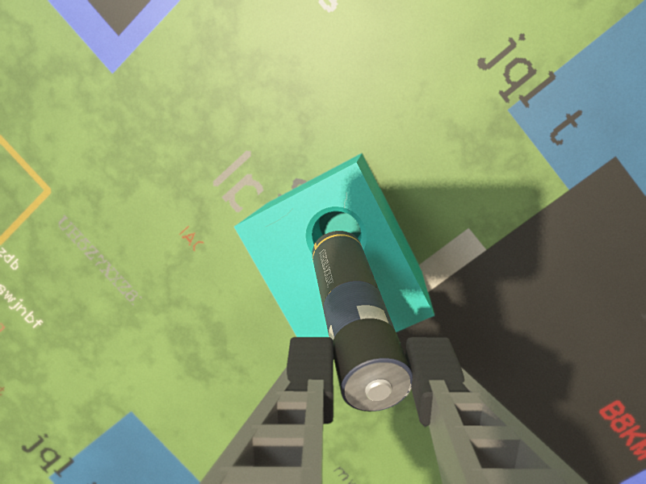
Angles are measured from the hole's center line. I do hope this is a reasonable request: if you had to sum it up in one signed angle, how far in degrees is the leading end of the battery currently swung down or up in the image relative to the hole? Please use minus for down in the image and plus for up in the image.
+16.0°
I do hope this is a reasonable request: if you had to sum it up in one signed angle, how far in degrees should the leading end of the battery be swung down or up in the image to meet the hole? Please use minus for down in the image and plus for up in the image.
-16.0°
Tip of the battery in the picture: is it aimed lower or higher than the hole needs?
higher
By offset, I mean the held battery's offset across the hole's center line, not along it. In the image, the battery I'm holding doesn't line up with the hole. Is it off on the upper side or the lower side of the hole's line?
lower
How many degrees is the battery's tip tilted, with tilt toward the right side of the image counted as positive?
-14.0°
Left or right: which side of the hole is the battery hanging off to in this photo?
right
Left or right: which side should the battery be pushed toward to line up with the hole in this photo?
left
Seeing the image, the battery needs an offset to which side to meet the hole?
The left
